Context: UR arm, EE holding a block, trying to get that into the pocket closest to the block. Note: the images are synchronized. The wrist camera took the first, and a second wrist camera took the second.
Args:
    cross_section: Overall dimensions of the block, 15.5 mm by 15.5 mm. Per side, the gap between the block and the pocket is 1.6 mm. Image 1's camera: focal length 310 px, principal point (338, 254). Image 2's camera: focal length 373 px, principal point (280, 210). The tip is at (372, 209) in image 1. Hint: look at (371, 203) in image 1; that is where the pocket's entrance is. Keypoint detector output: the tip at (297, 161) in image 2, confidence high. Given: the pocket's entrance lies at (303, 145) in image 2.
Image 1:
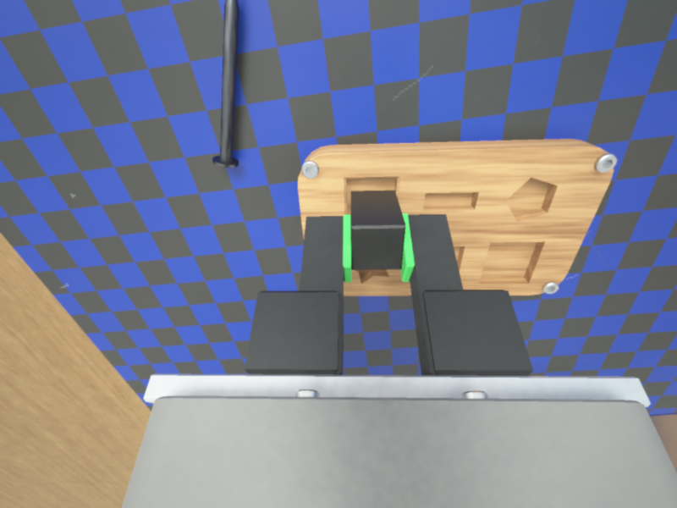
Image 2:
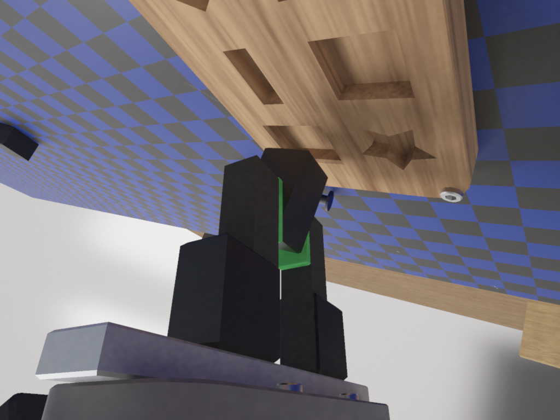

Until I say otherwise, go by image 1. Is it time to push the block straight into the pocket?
Yes. It's lined up and straight, so push it straight in.
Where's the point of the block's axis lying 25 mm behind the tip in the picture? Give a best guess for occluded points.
(377, 246)
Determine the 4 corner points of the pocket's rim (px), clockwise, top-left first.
(346, 179), (397, 178), (394, 224), (347, 225)
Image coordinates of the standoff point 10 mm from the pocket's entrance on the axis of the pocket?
(372, 214)
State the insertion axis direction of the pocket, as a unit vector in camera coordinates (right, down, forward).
[0.03, -0.55, 0.83]
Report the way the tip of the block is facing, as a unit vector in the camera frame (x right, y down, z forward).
[0.03, -0.55, 0.83]
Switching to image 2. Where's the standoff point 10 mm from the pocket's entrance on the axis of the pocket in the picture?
(293, 172)
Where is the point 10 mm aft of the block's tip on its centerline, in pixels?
(286, 189)
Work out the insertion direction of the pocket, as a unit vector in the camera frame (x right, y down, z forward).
[0.35, -0.89, 0.29]
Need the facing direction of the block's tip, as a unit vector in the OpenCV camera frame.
[0.35, -0.89, 0.29]
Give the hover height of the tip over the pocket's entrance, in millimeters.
6 mm
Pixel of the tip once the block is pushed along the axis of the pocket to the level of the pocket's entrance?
(304, 145)
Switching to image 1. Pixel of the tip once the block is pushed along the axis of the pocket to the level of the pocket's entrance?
(371, 203)
